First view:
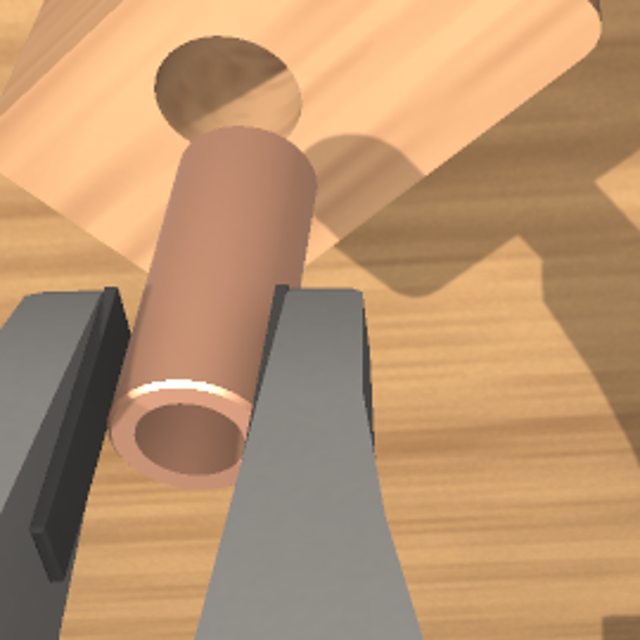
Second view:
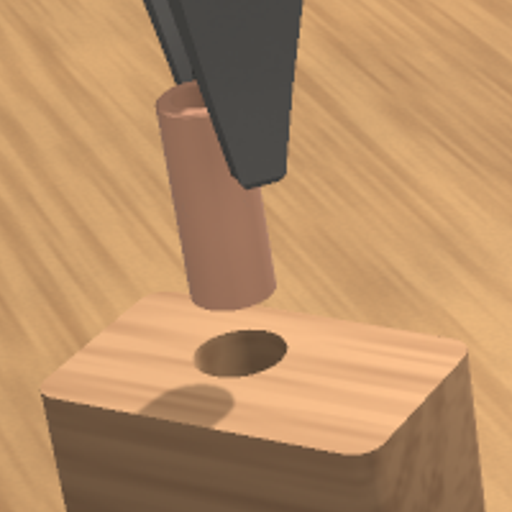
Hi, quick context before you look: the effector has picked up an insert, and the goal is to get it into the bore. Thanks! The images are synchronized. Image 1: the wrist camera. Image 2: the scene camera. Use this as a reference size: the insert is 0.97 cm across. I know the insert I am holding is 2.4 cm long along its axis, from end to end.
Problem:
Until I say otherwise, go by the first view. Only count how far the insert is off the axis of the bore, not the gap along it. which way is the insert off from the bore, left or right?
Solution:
right

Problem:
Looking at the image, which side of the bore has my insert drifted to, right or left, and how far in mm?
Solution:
Right, 3 mm

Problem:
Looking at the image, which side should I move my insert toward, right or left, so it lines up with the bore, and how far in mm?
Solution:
Left, 3 mm
